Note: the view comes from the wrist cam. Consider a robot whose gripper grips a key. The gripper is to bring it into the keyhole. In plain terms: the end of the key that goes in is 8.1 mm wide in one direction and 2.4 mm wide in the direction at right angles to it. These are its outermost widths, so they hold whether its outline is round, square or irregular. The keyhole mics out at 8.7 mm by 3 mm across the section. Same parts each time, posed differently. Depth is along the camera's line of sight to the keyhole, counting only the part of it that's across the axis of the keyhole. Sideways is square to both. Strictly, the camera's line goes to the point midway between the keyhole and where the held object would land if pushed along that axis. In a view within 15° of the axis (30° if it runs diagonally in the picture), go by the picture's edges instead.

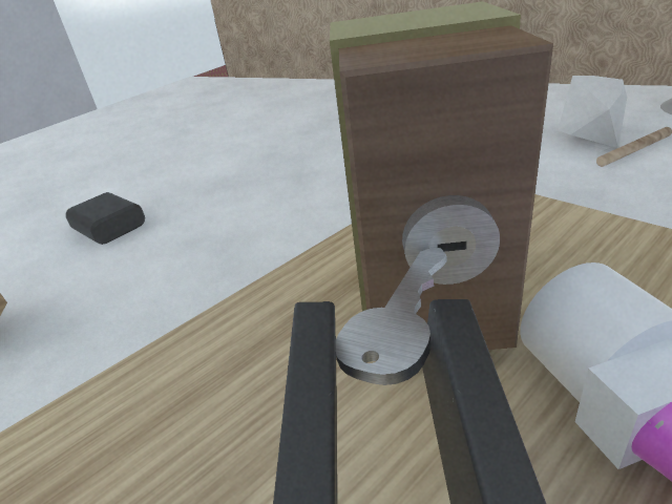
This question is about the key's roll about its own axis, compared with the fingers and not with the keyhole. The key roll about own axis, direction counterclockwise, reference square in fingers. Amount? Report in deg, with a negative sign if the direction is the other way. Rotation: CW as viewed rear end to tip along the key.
+10

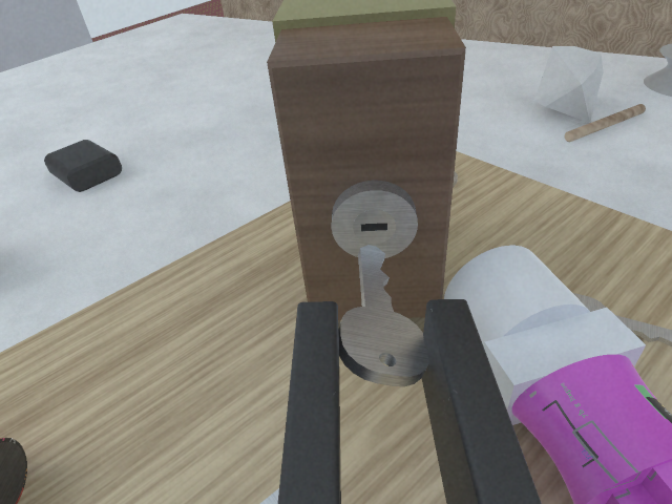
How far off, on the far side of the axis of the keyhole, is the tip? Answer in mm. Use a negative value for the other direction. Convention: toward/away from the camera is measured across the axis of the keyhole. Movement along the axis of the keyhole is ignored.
0.0
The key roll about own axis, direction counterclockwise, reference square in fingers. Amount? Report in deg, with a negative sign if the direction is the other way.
-16

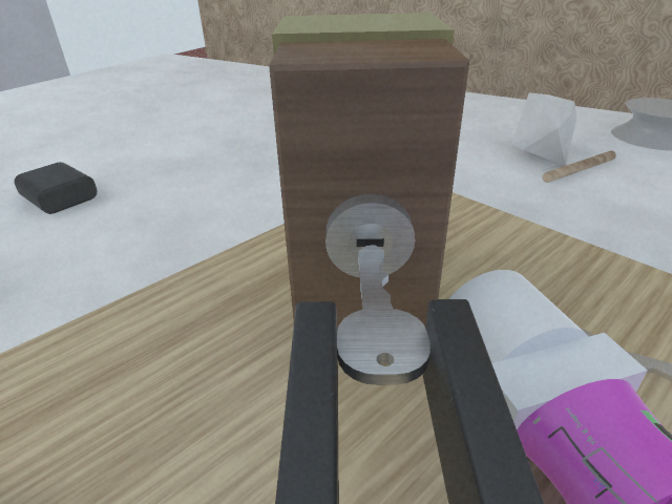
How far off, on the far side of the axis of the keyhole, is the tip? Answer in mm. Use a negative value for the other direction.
0.0
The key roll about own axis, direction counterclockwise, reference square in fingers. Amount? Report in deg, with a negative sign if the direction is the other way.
0

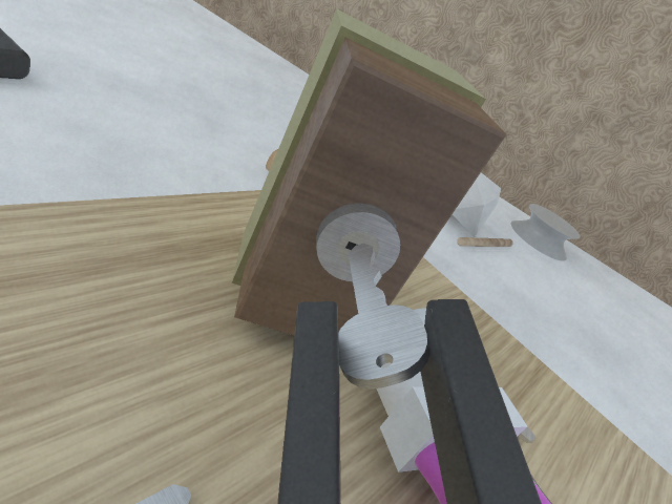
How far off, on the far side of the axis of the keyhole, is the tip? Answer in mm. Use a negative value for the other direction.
-7.6
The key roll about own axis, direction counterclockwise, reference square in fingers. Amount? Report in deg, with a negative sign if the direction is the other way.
+16

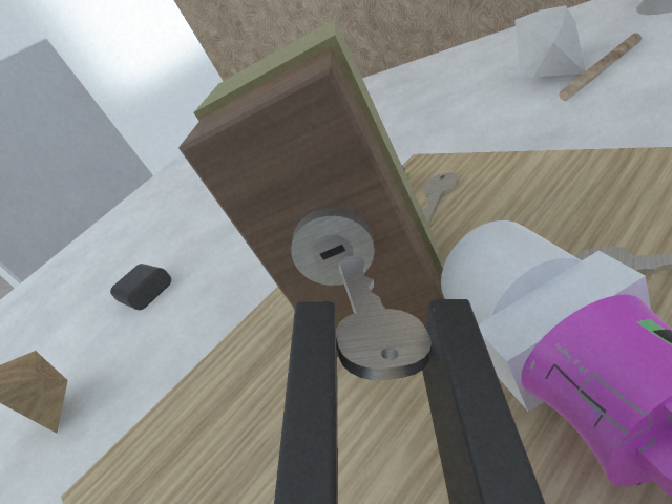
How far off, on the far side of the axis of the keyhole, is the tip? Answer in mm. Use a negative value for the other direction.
-4.6
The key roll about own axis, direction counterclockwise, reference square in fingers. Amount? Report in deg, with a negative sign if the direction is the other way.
0

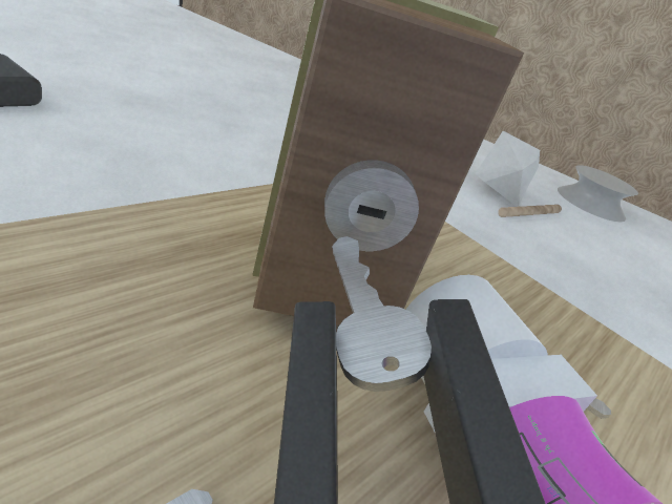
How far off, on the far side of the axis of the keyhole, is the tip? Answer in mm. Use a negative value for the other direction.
+6.5
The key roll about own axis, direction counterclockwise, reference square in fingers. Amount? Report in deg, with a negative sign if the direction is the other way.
+4

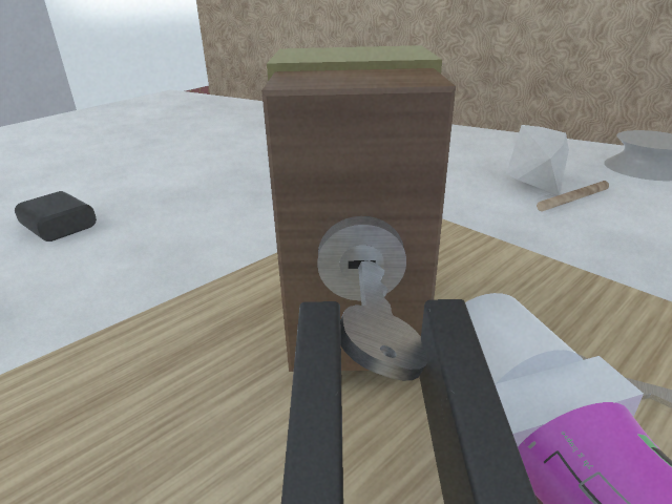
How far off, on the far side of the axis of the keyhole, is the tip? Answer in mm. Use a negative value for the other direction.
+0.4
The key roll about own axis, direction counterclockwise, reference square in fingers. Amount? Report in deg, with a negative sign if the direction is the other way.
-24
